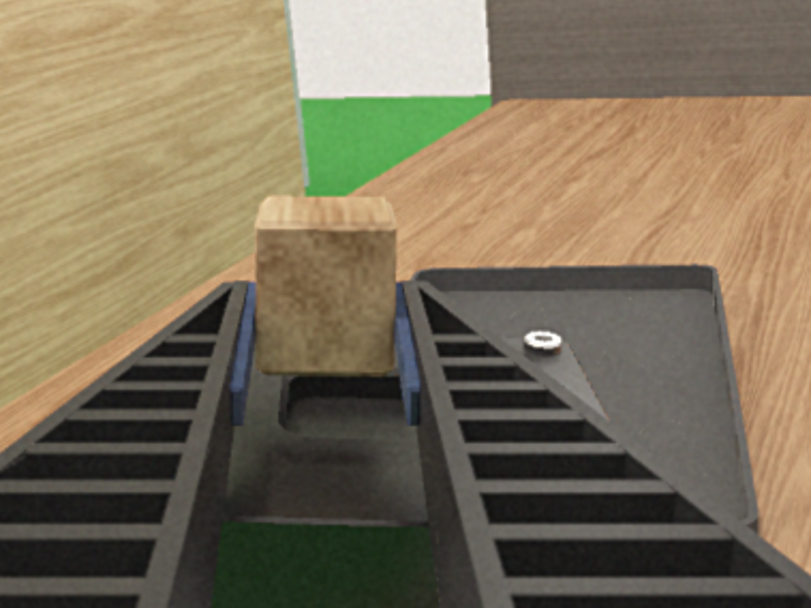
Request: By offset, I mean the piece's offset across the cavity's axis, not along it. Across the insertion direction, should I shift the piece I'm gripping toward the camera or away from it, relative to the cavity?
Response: I should shift it away from the camera.

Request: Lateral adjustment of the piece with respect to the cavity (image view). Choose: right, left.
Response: Right

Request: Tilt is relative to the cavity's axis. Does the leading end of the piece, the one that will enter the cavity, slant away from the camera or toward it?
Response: toward

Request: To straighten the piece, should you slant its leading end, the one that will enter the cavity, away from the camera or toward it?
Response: away

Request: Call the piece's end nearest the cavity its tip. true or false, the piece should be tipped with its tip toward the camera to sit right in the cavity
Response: false
